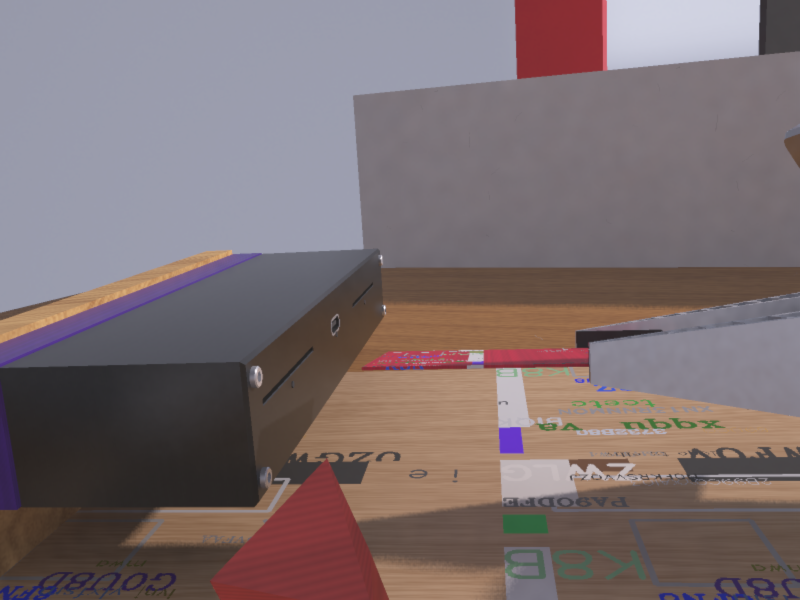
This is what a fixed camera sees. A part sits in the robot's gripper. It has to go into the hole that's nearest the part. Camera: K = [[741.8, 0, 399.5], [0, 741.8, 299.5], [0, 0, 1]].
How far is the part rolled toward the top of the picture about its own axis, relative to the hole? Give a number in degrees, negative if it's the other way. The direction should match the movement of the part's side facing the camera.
11

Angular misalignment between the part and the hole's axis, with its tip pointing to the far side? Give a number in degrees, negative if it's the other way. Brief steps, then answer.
If it were straight, the part would be seen about 80° from end-on
It's seen about 82° from end-on
Its tail end leans 82 - 80 = 2° to the far side, so its tip points to the near side
So: -2

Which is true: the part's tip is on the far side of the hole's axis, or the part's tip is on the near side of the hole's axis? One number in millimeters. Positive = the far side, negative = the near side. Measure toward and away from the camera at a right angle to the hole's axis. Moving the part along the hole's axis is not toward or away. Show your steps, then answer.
Tip at (376, 359), hole at (291, 372)
Gap along the axis ≈ 24.3 mm
Pushed straight in, it lands at (297, 361)
Its miss has a component of 6.3 px to the far side
Scale that way ≈ 0.92 px/mm
Offset = 6.3 / 0.92 = 6.8 mm
So: 6.8

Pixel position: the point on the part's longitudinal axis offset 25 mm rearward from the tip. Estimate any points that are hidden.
(460, 358)

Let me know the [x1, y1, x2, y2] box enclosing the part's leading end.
[362, 351, 387, 369]

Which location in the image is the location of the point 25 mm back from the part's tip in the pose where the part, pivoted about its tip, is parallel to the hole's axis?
(460, 357)
